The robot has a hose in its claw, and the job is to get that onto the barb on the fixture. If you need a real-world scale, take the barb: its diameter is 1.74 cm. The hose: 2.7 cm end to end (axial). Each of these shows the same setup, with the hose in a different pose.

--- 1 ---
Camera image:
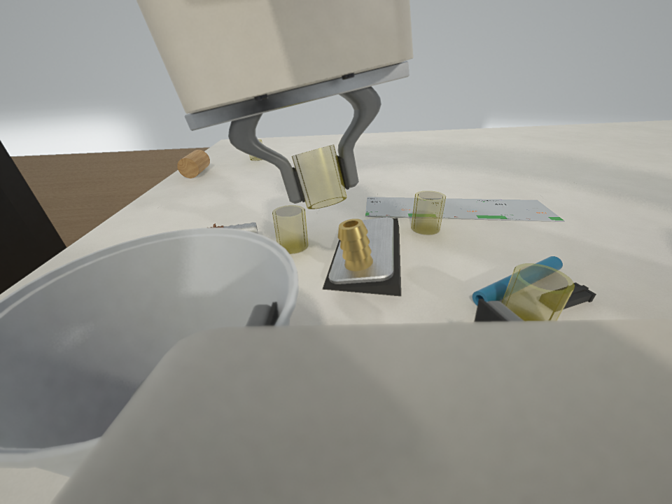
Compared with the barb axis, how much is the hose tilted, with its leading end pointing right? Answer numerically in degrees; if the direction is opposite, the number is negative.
2
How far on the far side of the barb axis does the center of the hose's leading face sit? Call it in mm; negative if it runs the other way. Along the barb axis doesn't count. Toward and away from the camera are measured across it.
-0.4
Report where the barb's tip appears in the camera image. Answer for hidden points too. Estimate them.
[350, 223]
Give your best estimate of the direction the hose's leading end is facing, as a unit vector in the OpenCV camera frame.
[0.25, 0.90, 0.34]

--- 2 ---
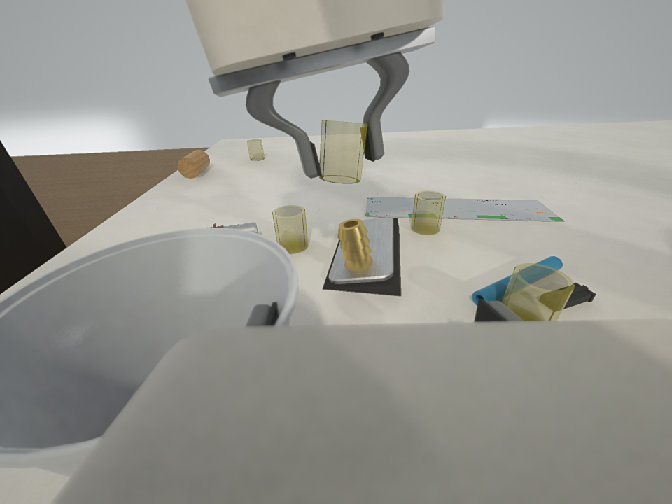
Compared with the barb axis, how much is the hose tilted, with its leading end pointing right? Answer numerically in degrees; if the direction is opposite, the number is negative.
-17
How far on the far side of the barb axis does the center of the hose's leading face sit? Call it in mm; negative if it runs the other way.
2.2
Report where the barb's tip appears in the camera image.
[350, 223]
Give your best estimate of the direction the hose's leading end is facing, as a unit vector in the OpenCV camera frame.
[-0.08, 0.90, 0.43]

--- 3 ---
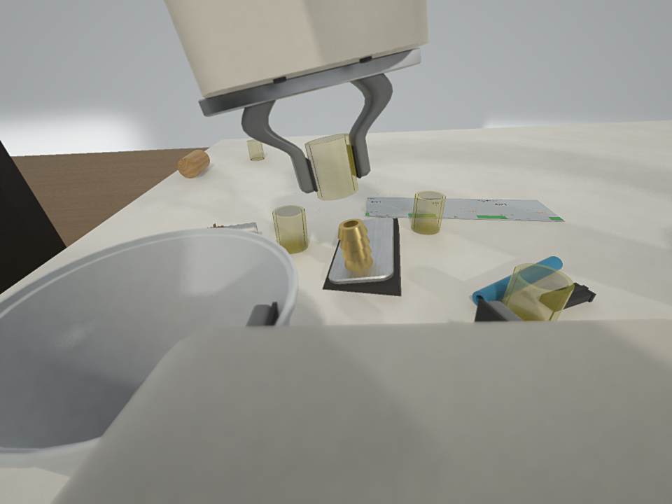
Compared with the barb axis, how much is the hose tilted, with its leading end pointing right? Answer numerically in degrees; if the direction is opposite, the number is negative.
0
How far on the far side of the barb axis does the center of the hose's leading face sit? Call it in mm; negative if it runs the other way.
1.0
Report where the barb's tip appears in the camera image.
[350, 223]
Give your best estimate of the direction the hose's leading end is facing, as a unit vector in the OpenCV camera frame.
[0.20, 0.85, 0.49]

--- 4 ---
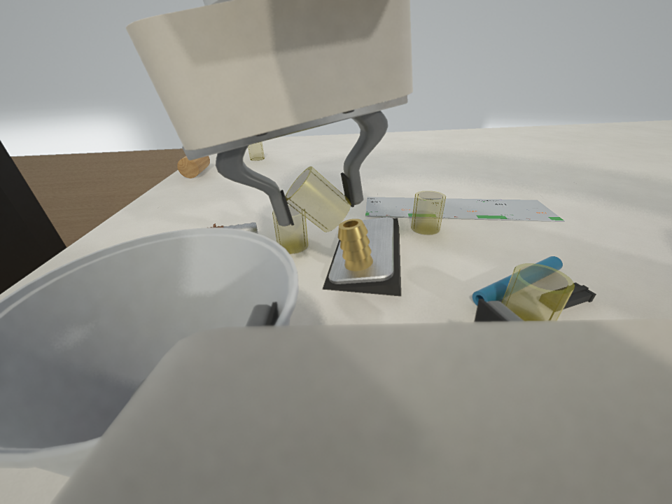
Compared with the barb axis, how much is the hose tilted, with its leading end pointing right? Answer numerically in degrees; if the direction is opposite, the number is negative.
34
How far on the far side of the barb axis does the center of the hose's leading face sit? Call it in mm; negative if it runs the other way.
-1.1
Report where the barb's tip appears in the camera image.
[350, 223]
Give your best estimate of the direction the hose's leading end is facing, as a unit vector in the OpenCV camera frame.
[0.72, 0.54, 0.44]

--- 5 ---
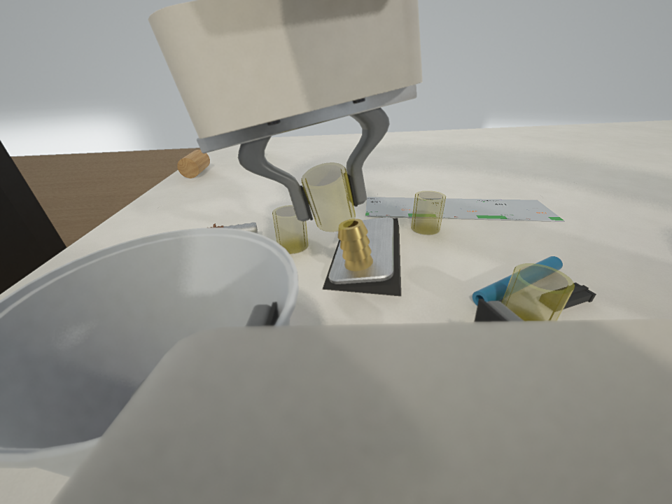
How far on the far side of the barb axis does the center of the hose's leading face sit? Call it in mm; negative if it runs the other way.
-1.6
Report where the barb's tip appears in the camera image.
[350, 223]
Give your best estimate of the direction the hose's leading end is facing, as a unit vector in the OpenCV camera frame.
[0.21, 0.67, 0.72]

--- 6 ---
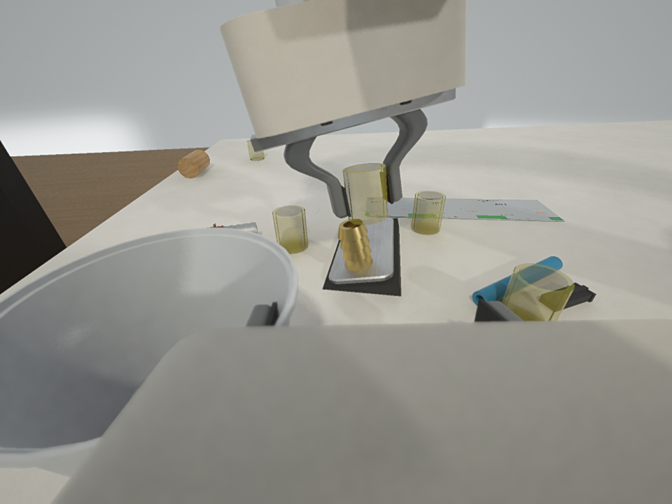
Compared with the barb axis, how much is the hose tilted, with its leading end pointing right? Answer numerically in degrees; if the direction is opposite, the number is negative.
-5
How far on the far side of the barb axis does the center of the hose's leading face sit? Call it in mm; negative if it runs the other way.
1.6
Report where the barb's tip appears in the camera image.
[350, 223]
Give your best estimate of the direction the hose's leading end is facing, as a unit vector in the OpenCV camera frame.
[0.13, 0.88, 0.46]

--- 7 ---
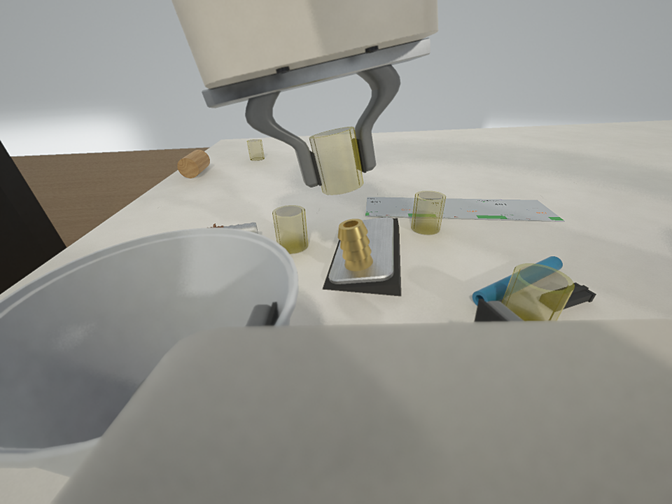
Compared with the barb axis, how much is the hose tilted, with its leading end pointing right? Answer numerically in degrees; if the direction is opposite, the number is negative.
0
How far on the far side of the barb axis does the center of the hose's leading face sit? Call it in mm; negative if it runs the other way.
0.0
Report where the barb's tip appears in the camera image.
[350, 223]
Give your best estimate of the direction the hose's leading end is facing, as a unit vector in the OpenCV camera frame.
[0.21, 0.85, 0.49]

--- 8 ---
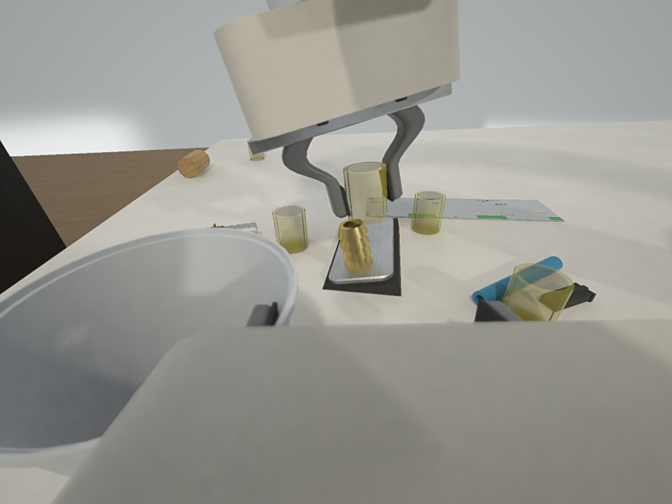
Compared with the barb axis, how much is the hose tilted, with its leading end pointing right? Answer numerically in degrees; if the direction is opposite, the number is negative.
-5
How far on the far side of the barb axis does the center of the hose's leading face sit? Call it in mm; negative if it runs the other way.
2.2
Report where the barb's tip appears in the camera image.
[350, 223]
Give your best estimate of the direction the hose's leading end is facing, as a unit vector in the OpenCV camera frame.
[0.12, 0.85, 0.51]
